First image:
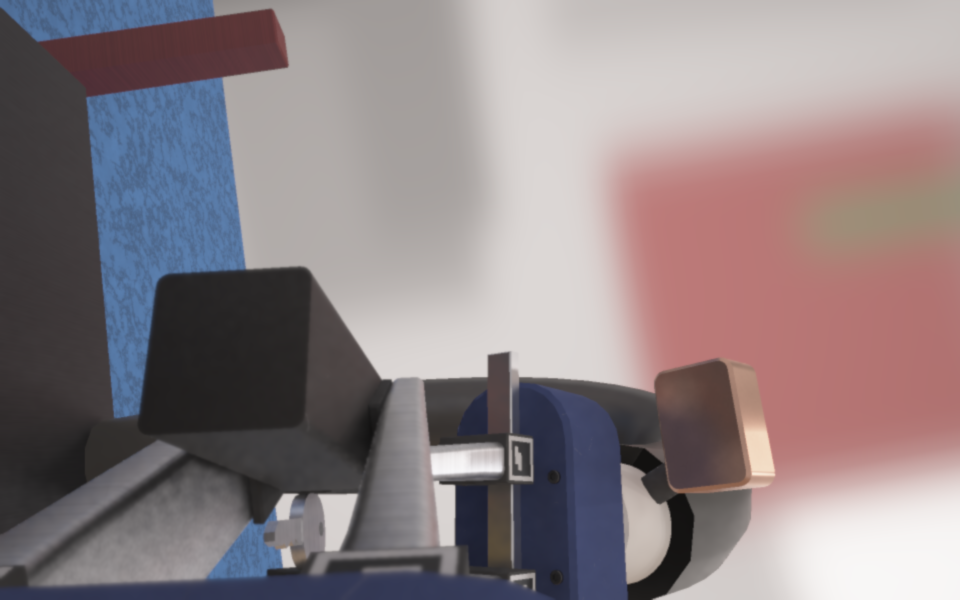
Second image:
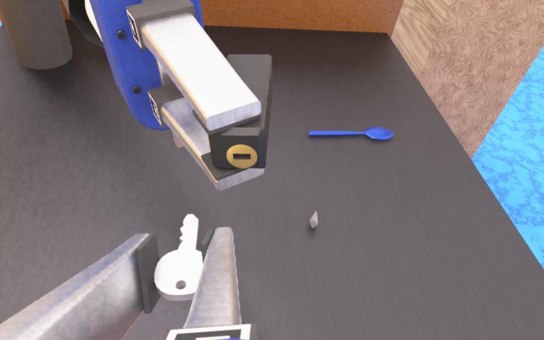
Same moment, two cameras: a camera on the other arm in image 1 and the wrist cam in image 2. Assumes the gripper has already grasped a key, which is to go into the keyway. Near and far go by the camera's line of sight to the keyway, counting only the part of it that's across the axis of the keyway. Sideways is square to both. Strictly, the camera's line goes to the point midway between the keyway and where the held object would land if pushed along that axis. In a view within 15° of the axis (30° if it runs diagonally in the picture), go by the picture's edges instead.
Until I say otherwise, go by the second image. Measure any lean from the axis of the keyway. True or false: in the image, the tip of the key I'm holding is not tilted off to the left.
False
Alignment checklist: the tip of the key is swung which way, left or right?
left
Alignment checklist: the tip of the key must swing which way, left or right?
right
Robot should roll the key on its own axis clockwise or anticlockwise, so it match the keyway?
anticlockwise
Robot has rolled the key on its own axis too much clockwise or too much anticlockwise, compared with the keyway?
clockwise
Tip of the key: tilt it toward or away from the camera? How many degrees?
Toward, 4.1°
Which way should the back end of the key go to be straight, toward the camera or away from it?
Away from the camera, by 4.1°.
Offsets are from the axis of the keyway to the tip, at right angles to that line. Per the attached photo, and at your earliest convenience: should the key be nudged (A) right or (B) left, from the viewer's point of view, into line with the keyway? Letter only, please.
A
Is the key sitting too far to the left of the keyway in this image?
Yes
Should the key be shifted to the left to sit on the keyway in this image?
No
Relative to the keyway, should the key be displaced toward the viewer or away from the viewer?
Toward the viewer
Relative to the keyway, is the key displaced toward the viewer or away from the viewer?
Away from the viewer
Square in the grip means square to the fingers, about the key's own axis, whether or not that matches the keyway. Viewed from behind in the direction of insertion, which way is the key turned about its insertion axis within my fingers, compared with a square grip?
Clockwise
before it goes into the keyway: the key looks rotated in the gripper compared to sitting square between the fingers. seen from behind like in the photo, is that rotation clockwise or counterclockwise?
clockwise
